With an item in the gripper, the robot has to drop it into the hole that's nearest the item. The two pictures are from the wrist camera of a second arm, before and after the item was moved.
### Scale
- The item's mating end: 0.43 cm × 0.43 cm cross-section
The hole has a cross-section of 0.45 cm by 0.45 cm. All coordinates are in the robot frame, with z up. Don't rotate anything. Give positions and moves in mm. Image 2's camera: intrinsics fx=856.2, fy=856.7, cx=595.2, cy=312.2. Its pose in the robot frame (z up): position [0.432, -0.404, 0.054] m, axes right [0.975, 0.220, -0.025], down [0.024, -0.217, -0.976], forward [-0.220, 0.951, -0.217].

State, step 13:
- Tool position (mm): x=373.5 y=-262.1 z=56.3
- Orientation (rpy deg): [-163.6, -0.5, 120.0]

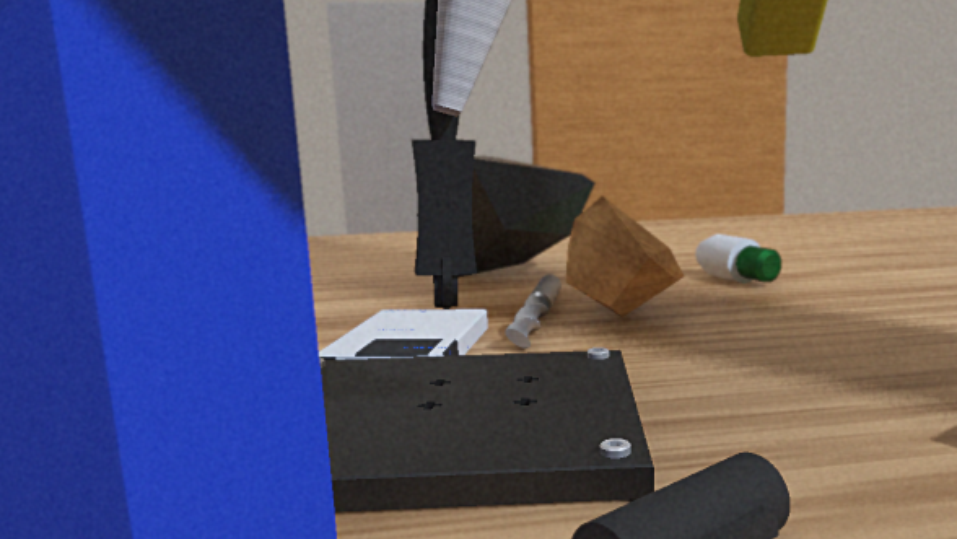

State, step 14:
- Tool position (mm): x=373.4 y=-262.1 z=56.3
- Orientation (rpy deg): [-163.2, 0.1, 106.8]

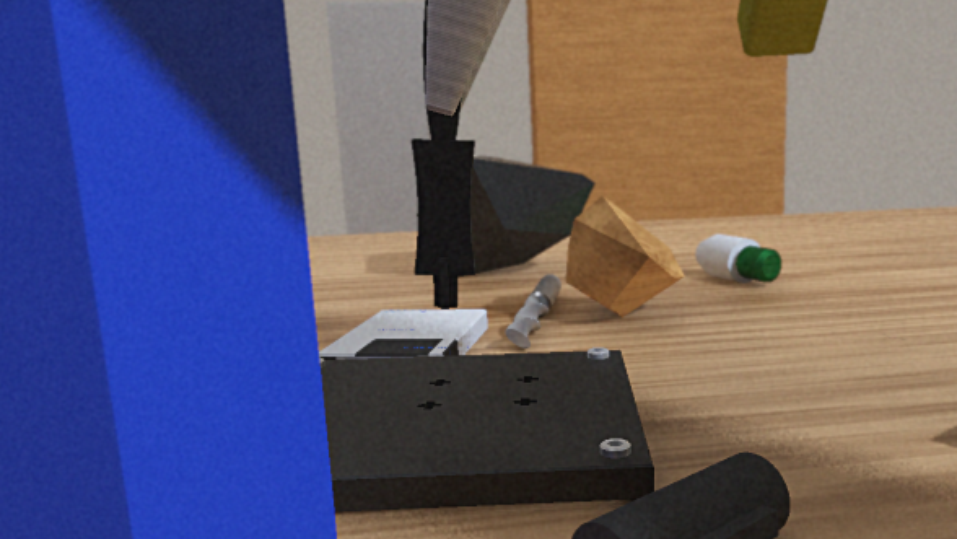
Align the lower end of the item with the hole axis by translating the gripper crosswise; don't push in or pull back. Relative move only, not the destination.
x=-4.4 y=-0.5 z=0.0
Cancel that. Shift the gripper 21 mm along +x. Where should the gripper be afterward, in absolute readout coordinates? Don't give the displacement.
x=394.4 y=-262.1 z=56.3
